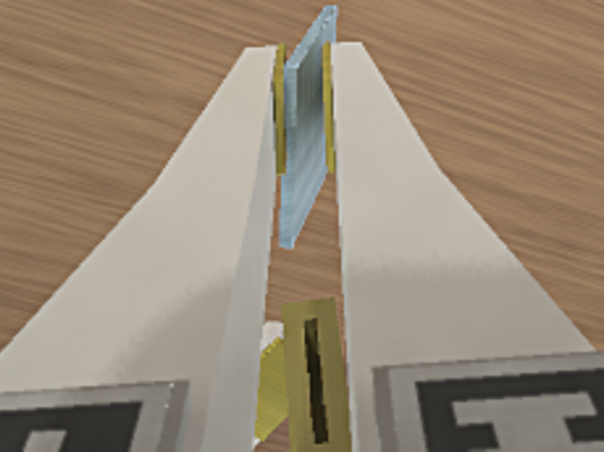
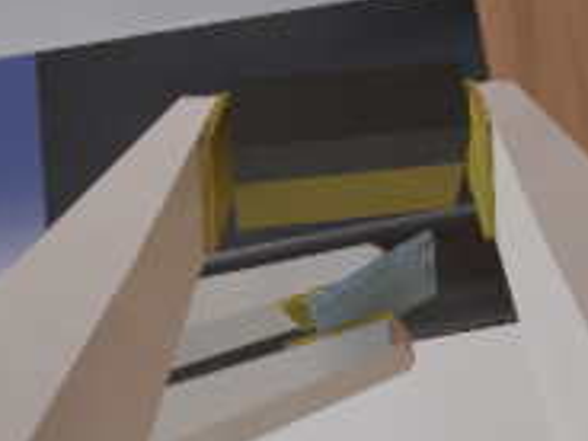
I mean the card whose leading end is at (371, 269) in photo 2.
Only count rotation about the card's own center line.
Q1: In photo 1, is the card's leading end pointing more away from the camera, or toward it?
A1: Away
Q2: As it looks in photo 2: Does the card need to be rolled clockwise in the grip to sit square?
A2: Yes
